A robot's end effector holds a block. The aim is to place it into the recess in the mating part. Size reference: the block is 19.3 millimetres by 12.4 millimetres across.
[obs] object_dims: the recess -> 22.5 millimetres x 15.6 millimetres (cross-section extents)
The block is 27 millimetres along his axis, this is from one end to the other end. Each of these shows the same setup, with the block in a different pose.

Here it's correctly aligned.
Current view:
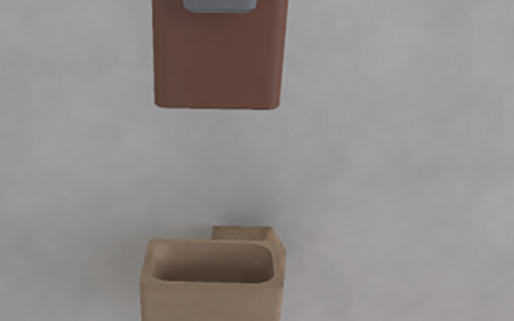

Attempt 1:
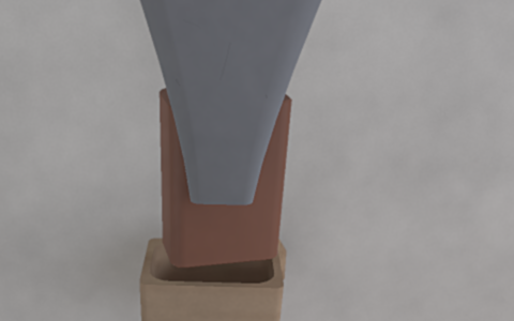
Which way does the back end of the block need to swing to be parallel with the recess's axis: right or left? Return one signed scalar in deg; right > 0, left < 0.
0

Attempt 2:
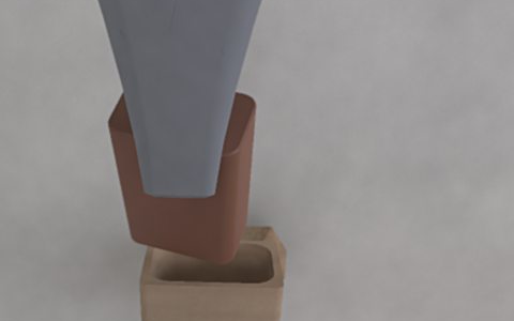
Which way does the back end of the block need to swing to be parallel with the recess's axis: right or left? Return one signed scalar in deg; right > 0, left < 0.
2

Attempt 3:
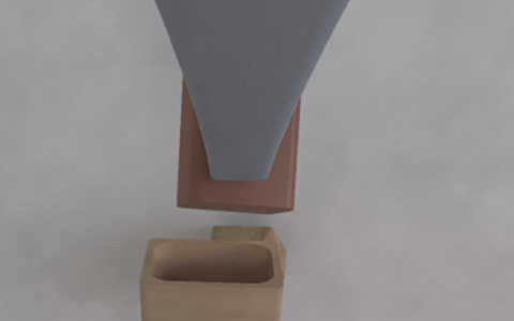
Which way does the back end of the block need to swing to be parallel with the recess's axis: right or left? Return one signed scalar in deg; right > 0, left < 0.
-1
